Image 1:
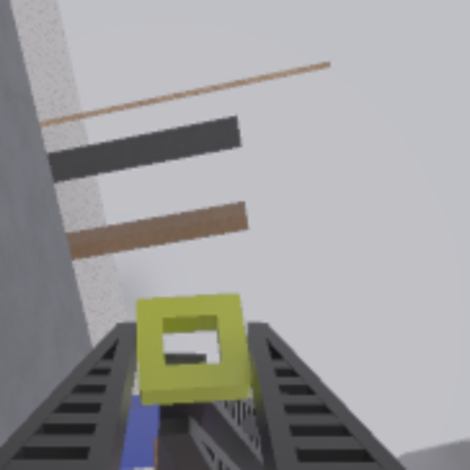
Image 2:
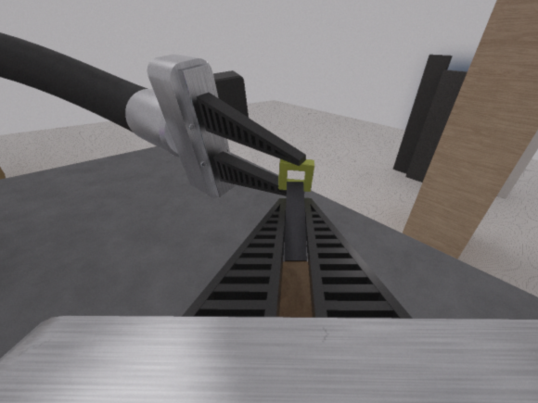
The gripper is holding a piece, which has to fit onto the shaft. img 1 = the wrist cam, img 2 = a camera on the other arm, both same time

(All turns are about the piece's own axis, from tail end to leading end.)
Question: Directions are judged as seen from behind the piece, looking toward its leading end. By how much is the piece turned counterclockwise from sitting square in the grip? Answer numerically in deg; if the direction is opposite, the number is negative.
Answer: 4

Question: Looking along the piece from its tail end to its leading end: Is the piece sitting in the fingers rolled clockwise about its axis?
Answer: no

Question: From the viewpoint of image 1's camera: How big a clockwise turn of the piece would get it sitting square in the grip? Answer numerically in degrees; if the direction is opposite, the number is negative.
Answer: 4

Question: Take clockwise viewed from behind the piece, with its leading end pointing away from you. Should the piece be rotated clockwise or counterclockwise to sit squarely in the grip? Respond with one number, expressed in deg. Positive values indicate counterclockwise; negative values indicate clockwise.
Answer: -4
